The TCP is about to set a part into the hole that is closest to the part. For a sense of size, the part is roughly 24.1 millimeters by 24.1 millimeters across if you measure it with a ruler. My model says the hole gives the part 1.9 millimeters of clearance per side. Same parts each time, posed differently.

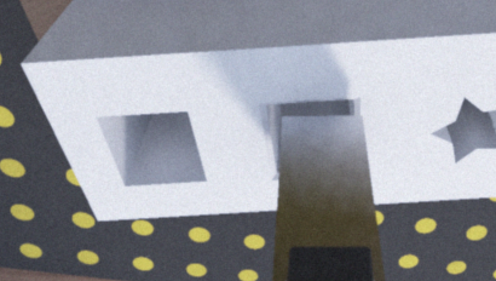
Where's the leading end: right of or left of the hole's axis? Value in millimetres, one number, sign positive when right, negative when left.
3
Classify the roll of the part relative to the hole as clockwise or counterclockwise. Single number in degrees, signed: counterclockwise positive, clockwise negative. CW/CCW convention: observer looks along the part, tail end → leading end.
-3
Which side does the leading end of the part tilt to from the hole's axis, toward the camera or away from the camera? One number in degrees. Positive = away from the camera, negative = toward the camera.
0
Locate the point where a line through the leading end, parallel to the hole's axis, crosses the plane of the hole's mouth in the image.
(322, 133)

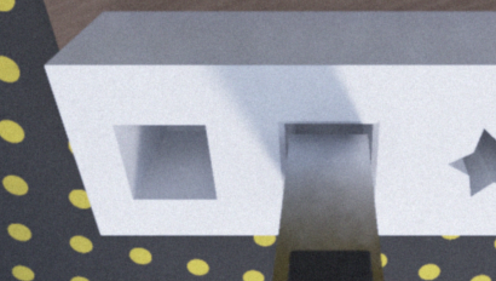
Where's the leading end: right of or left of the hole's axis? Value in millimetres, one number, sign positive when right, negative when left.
0
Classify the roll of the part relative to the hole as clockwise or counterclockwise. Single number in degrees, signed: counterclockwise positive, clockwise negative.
0
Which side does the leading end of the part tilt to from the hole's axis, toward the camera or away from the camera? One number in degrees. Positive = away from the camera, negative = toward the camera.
0
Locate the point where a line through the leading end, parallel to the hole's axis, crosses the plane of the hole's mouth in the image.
(328, 164)

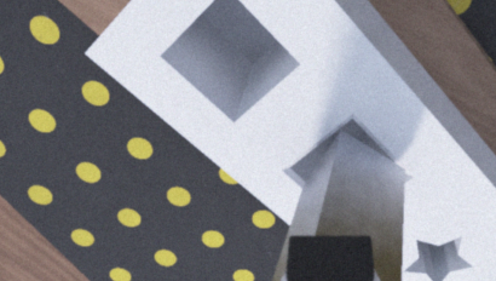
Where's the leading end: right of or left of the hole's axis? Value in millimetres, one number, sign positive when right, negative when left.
2
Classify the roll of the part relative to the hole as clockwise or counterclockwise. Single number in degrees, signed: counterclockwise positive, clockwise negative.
17
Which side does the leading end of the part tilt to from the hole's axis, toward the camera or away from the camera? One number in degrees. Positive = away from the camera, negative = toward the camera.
3
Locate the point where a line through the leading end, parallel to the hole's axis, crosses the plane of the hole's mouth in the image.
(353, 169)

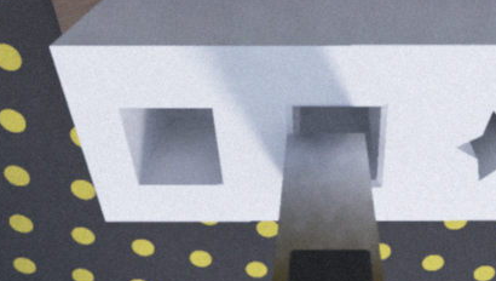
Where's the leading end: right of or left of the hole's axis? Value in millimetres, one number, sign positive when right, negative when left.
-3
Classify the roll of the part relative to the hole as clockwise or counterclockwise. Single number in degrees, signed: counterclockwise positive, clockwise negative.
0
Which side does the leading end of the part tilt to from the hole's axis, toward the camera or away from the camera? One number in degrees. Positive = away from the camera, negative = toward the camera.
0
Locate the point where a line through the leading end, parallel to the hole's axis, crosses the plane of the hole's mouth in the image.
(325, 159)

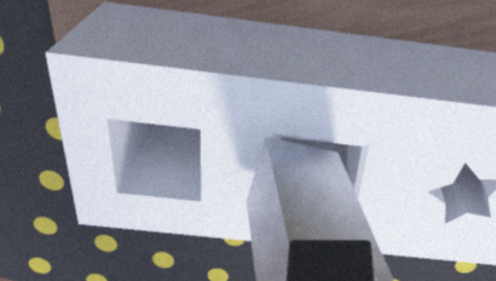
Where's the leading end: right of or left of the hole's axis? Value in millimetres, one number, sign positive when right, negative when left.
-8
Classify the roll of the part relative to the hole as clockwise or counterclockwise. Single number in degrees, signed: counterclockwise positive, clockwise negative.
-12
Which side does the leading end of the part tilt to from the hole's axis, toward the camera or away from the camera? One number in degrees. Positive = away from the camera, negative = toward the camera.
3
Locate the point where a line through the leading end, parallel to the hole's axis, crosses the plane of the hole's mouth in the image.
(292, 168)

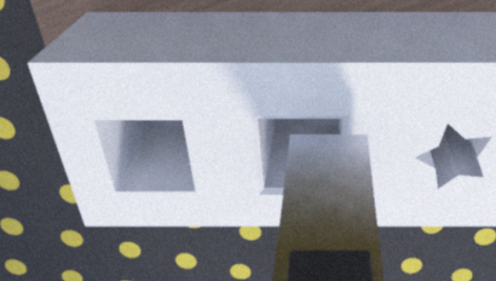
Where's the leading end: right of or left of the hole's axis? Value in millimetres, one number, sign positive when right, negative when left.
9
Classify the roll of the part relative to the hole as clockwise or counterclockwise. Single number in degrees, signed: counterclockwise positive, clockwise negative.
0
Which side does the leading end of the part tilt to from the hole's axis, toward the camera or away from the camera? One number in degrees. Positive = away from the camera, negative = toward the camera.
0
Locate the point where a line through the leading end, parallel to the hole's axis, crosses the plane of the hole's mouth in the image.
(328, 150)

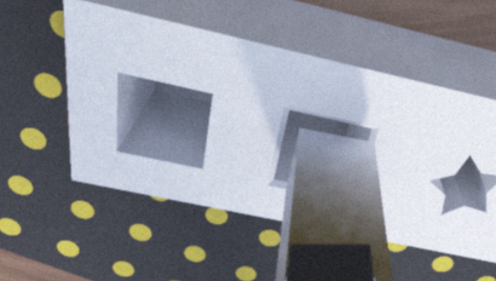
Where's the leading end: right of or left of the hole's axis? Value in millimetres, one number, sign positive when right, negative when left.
3
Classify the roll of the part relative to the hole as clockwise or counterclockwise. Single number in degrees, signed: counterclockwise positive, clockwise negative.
1
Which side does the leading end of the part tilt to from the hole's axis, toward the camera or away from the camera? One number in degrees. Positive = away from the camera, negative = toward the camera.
0
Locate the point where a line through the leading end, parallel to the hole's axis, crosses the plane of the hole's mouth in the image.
(328, 153)

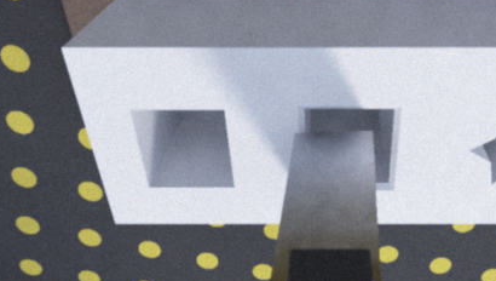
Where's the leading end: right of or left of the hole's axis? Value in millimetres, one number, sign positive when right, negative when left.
-4
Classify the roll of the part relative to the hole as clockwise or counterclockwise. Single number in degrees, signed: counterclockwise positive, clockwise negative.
3
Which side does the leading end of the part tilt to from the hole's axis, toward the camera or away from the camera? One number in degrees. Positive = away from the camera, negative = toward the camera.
-1
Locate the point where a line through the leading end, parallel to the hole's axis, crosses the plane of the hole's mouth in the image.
(335, 160)
